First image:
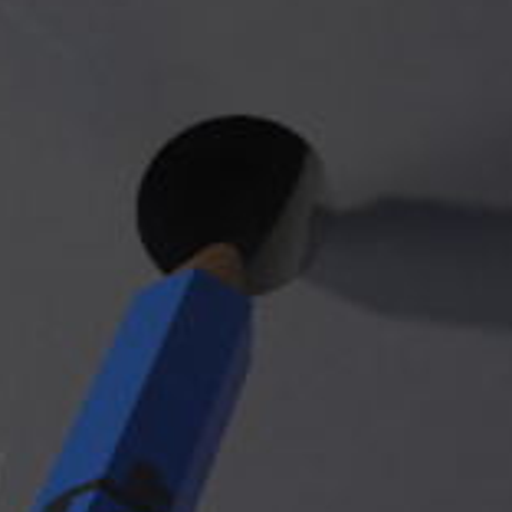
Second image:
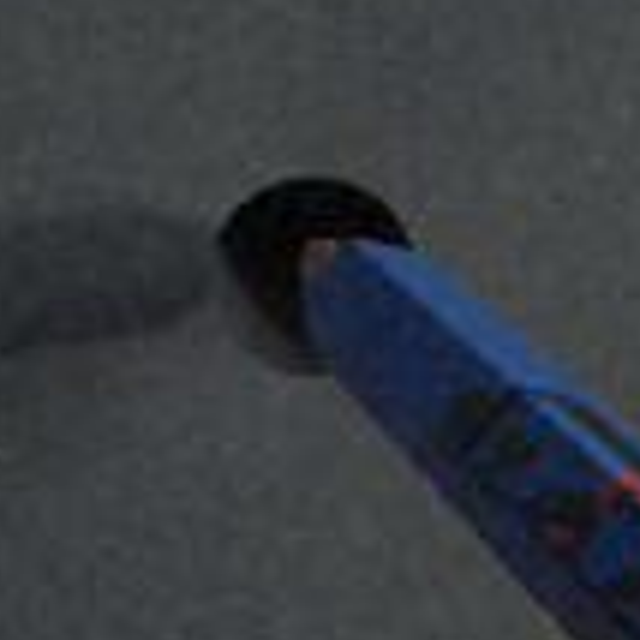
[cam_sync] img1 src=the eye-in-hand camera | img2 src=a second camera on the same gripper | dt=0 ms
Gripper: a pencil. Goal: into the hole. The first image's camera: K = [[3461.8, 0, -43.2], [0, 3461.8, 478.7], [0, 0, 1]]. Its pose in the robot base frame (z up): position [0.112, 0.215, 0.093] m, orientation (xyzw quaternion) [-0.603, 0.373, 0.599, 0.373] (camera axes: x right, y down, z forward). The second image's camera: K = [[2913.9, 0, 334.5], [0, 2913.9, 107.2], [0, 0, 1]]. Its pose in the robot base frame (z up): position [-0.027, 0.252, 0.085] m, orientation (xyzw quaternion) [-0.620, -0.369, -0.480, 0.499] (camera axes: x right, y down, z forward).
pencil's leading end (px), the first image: [231, 240]
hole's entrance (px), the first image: [235, 208]
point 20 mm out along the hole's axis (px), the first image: [259, 328]
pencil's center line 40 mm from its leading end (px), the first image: [125, 488]
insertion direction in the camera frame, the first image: [0.00, -0.44, 0.90]
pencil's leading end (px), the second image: [306, 245]
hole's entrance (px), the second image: [312, 277]
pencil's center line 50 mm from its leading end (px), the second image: [551, 481]
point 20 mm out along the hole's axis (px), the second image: [317, 377]
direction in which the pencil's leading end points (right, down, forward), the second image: [-0.24, -0.18, 0.95]
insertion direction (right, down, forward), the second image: [-0.02, -0.23, 0.97]
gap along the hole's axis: 0 mm
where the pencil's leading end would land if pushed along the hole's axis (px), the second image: [306, 244]
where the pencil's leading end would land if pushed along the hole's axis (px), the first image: [231, 239]
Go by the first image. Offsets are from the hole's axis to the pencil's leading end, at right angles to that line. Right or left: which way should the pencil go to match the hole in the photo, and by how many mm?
Right, 1 mm
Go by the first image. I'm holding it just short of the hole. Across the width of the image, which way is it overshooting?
To the left.
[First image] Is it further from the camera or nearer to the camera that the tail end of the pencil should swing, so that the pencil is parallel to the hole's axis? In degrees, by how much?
further, 4°
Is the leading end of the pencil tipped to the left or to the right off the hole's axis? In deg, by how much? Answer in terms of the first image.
right, 13°
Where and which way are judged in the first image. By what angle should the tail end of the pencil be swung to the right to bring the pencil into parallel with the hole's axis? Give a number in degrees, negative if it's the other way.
13
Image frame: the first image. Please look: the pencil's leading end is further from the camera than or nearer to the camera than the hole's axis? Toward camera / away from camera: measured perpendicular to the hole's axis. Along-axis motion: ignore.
further
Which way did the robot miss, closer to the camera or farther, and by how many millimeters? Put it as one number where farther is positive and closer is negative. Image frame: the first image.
+2 mm
